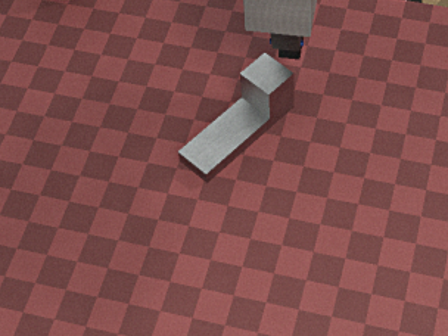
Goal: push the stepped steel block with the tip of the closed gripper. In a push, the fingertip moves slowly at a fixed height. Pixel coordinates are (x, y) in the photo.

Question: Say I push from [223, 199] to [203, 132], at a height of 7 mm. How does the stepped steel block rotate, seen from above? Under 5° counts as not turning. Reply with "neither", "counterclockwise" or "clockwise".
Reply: clockwise
